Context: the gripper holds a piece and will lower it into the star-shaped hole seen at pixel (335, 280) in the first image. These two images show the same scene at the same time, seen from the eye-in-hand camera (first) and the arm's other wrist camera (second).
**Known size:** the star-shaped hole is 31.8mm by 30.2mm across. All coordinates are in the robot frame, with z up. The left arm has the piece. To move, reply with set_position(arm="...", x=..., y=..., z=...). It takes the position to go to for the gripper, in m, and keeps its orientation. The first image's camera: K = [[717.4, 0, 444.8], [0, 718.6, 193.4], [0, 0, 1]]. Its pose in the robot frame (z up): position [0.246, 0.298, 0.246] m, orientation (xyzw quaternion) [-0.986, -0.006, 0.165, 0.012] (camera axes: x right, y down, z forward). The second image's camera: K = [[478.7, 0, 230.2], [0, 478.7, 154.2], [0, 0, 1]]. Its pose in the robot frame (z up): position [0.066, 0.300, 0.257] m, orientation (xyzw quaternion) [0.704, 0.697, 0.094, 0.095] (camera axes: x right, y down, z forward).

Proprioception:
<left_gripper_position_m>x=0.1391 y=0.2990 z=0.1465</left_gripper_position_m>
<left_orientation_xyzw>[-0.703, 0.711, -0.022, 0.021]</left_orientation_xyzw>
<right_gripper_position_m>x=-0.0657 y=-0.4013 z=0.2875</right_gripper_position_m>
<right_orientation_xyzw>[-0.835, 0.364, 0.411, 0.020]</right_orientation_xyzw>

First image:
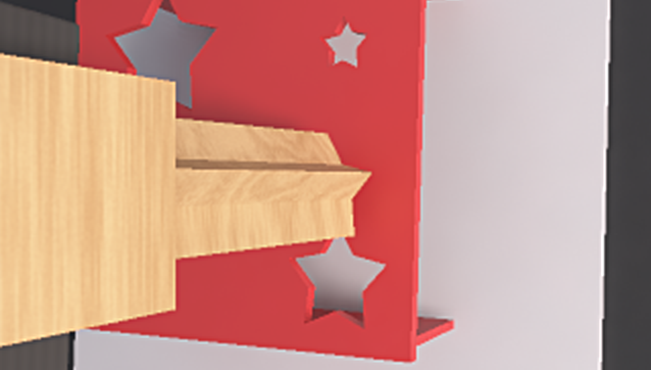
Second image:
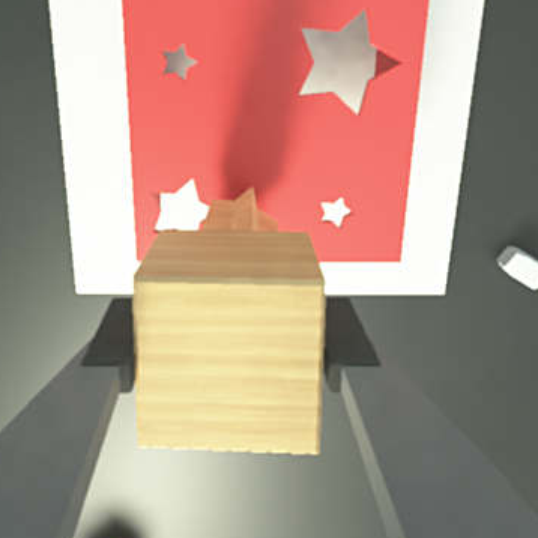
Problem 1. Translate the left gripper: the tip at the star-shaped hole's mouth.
set_position(arm="left", x=0.1385, y=0.2728, z=0.1405)
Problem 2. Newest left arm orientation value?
[-0.703, 0.711, -0.022, 0.021]
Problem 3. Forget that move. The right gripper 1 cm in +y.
set_position(arm="right", x=-0.0657, y=-0.3913, z=0.2875)
